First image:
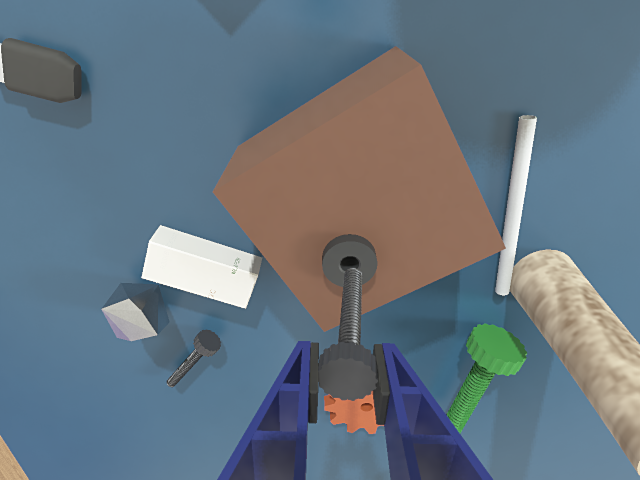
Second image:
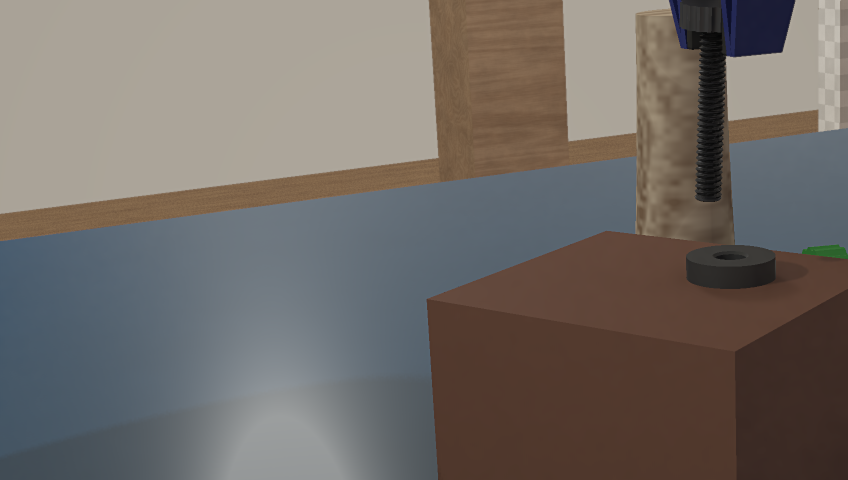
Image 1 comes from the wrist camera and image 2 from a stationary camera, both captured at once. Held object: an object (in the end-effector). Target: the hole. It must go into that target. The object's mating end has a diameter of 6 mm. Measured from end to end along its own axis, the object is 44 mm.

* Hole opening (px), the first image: (349, 265)
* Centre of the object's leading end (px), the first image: (353, 274)
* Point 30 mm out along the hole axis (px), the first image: (355, 321)
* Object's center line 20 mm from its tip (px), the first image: (350, 315)
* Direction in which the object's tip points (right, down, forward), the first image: [0.10, -0.50, 0.86]
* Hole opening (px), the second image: (730, 255)
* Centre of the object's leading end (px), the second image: (708, 198)
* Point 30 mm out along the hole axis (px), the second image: (728, 123)
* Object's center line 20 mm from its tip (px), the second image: (711, 110)
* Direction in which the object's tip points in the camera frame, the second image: [0.03, 0.95, 0.32]
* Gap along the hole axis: 14 mm
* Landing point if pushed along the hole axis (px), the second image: (709, 258)
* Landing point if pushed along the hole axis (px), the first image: (351, 252)
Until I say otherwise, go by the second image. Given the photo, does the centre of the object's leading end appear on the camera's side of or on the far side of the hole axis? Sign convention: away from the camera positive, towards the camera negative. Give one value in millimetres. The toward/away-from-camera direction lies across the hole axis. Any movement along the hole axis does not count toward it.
-2
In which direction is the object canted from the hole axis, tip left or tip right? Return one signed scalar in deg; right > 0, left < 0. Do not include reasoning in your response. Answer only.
-3
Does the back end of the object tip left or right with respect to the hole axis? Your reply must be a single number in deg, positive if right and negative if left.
3
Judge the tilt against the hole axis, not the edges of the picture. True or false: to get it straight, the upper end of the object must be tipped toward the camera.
False
